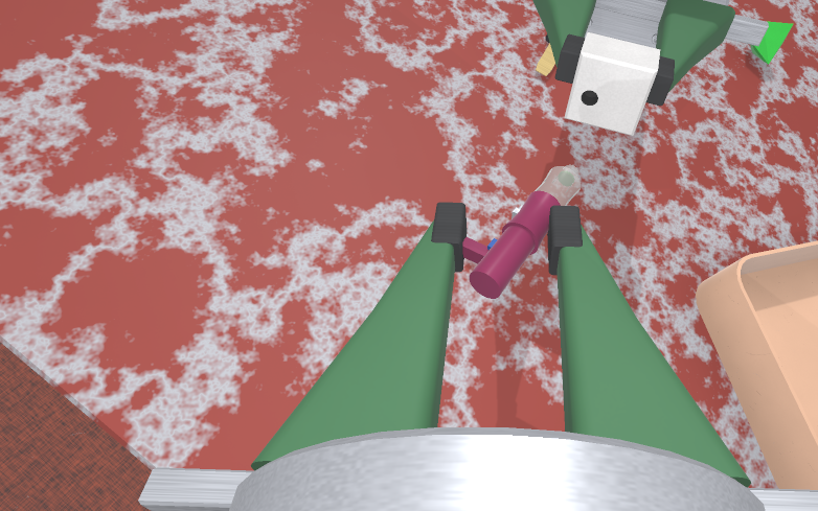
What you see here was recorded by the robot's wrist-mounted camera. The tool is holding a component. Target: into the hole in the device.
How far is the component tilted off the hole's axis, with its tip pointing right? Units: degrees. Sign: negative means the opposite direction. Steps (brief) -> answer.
Tip at (571, 171)
50 mm back along its center line: (486, 282)
If it were straight, that would be at (535, 301)
The difference has a component of 52.5 px left
At about 4.21 px/mm, that's 52.5 / 4.21 = 12.5 mm
Its tail end leans asin(12.5 / 50) = 14° that way, so its tip points right
So: 14
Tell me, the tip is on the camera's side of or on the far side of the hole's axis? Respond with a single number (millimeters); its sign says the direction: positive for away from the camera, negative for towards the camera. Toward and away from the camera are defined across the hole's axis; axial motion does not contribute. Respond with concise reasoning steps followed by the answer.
Tip at (571, 171), hole at (589, 98)
Gap along the axis ≈ 41.9 mm
Pushed straight in, it lands at (591, 99)
Its miss has a component of 0.6 px away from the camera
Scale that way ≈ 2.52 px/mm
Offset = 0.6 / 2.52 = 0.2 mm
So: 0.2
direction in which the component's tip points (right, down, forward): [0.49, -0.61, 0.62]
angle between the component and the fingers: 28 degrees
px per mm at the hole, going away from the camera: 2.5
